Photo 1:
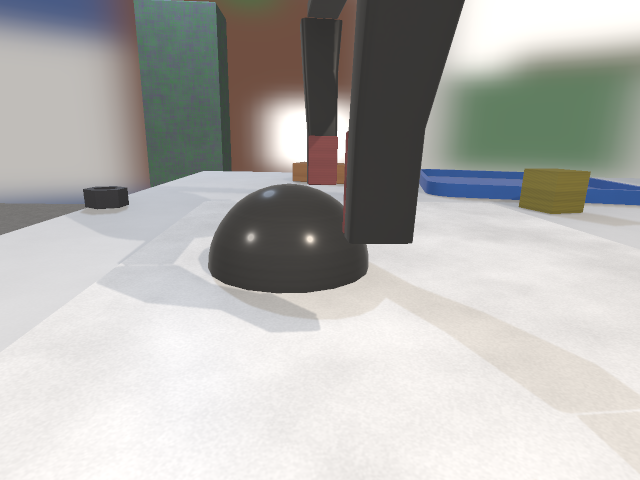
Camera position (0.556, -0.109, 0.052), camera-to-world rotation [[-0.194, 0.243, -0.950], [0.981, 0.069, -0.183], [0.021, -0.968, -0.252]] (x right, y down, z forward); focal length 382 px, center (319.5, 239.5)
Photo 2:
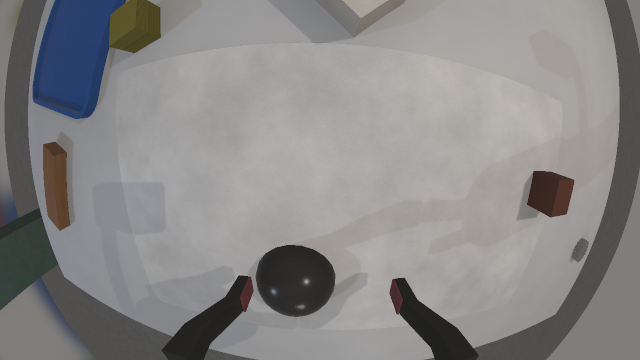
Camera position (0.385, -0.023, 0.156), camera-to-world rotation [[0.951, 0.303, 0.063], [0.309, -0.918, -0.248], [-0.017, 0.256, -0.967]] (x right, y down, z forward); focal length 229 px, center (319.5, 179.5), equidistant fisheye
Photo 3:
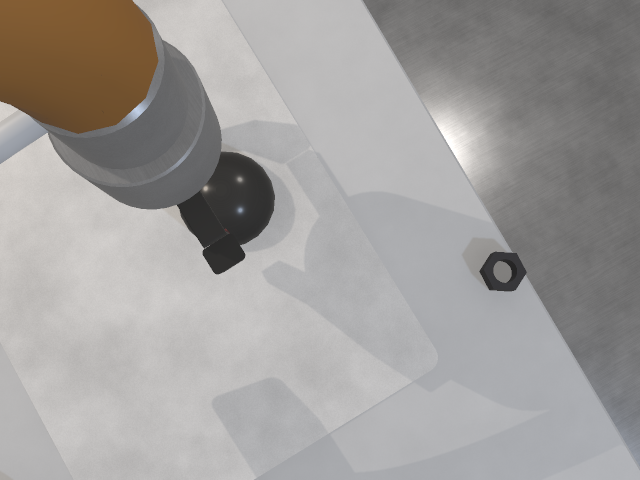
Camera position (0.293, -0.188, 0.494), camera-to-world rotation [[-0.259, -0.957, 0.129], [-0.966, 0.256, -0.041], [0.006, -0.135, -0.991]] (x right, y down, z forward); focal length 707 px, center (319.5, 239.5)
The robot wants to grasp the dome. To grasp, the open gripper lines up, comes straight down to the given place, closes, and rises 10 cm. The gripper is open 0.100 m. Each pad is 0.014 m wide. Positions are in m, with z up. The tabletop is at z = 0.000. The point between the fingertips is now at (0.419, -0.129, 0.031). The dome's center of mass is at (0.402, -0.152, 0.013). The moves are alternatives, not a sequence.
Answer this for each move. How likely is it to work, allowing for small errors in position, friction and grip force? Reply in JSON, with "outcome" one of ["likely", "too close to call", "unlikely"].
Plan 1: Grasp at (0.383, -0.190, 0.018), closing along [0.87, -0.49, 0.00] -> {"outcome": "unlikely"}
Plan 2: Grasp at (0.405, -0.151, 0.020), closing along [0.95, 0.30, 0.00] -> {"outcome": "too close to call"}
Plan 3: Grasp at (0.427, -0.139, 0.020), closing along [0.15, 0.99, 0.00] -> {"outcome": "unlikely"}
